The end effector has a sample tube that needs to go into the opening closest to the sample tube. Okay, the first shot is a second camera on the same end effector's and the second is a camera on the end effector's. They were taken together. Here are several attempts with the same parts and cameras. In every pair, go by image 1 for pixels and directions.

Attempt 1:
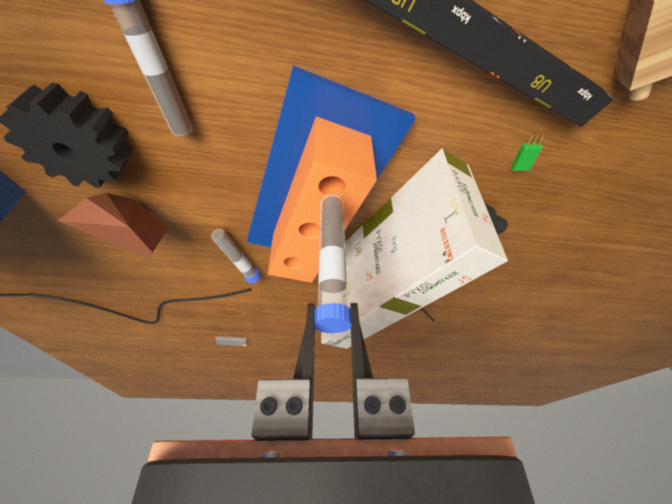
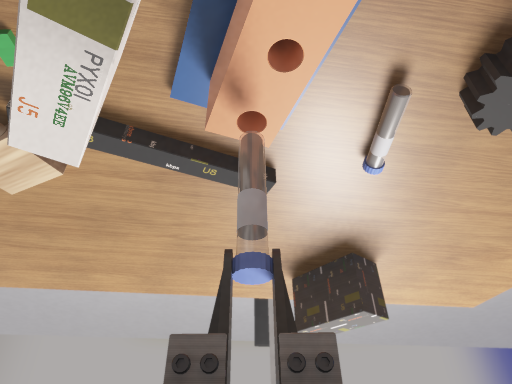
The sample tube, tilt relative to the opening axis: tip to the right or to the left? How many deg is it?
0°

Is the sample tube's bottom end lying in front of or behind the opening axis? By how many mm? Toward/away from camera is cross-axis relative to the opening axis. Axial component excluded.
0.0 mm

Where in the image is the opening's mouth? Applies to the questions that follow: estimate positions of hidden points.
[332, 187]

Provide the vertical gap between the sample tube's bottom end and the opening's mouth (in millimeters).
11.2

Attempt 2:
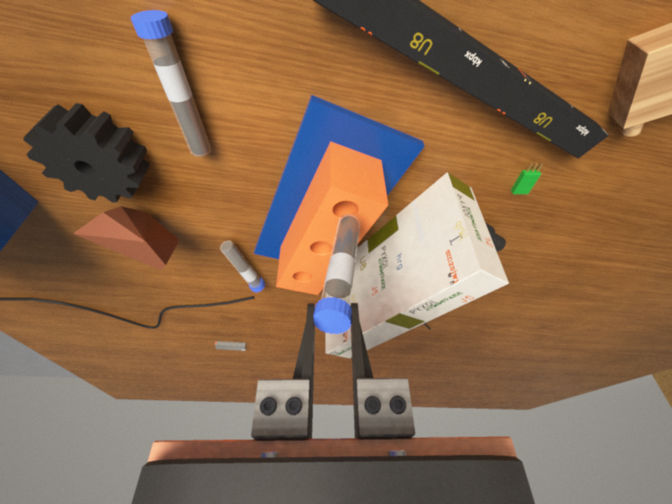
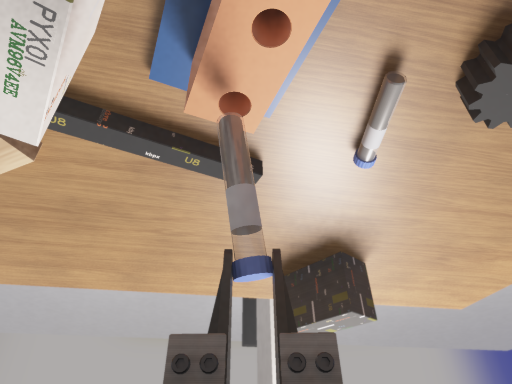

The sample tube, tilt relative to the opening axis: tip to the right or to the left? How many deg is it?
7° right

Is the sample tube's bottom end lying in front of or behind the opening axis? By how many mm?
0.1 mm in front

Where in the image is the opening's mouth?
[345, 210]

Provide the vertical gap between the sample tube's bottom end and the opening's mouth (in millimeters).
9.5

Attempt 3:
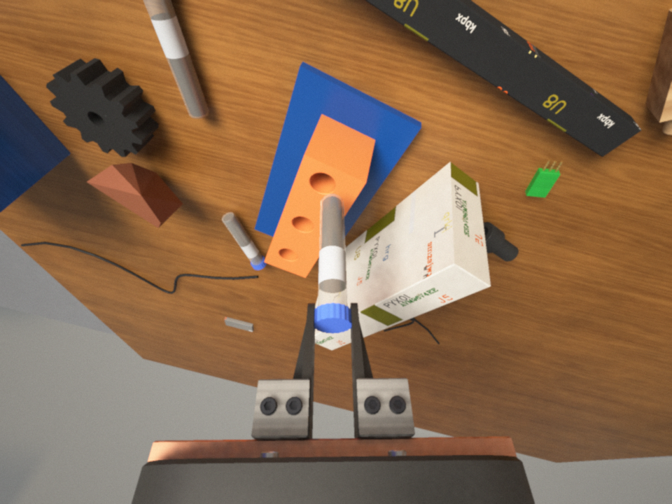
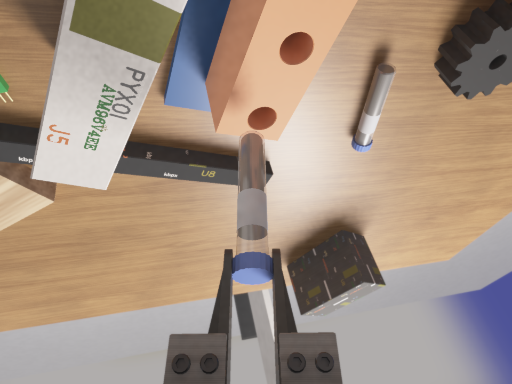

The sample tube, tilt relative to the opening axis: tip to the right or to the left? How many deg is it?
12° left

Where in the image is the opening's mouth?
[322, 183]

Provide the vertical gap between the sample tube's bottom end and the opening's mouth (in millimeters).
12.7

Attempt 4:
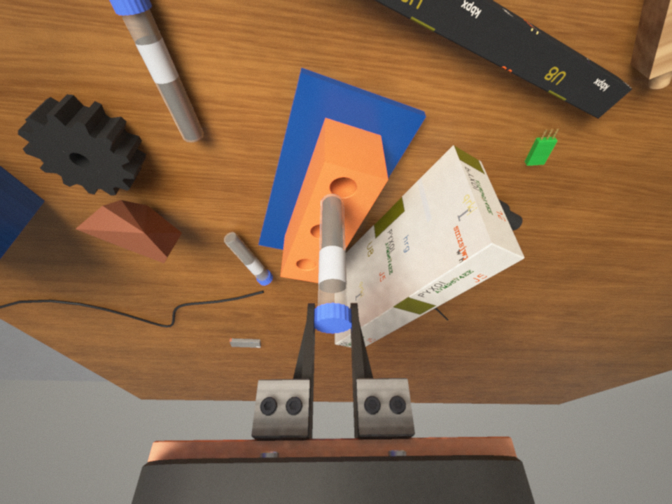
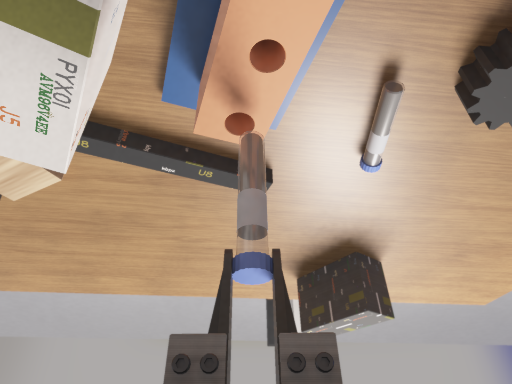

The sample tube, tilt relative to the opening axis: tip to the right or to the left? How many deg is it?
0°

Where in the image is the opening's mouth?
[343, 188]

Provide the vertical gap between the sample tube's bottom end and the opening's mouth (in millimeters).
10.3

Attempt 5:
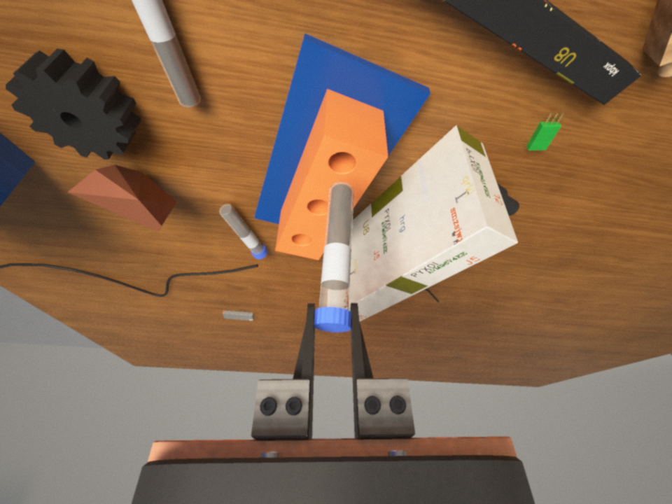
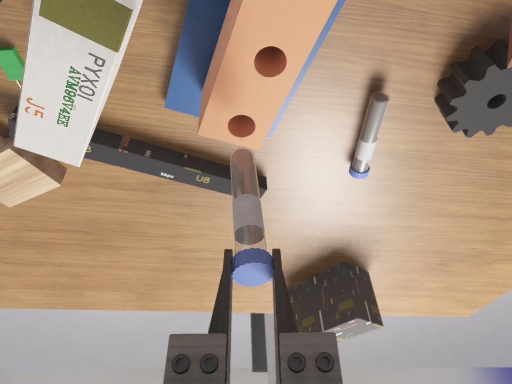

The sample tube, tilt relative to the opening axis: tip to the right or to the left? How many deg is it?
3° right

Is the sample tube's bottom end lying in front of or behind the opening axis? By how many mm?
1.6 mm in front

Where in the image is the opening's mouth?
[342, 163]

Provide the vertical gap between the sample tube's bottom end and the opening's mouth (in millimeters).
20.4

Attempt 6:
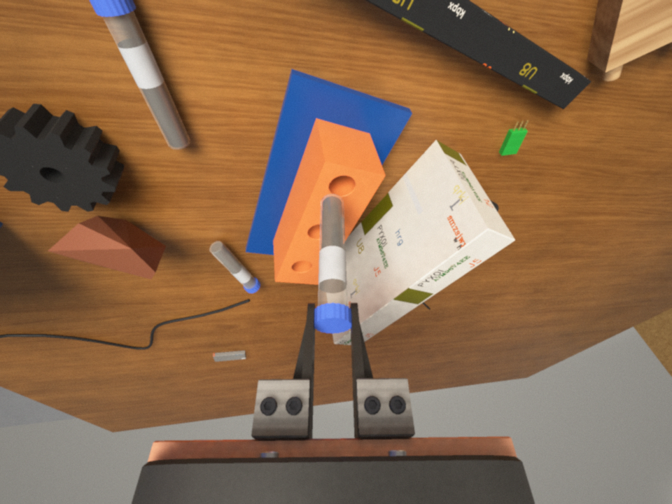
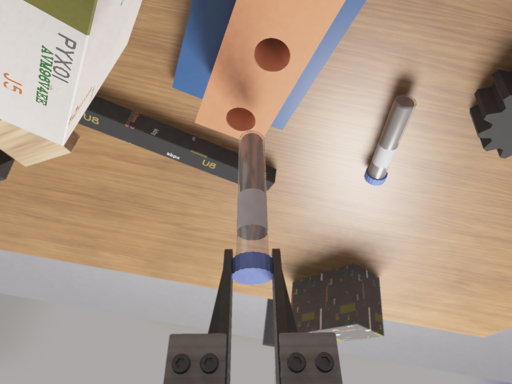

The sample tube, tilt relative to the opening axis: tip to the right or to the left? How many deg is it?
8° right

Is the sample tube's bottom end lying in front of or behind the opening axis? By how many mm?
2.0 mm in front

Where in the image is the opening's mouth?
[342, 186]

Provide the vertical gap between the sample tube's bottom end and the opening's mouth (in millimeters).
11.8
